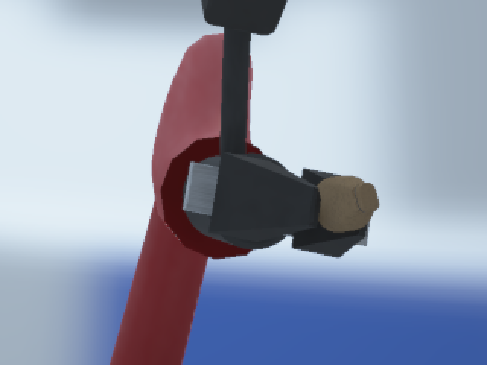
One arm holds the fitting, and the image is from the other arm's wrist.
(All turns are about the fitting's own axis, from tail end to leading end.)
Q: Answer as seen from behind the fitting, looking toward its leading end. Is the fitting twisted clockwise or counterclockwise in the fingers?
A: clockwise
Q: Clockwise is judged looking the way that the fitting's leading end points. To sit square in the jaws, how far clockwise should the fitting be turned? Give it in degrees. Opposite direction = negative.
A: -19
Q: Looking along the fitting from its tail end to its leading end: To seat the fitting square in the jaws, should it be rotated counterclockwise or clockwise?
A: counterclockwise
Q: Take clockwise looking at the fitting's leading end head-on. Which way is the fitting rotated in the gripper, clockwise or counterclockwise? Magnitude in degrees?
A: 19° counterclockwise
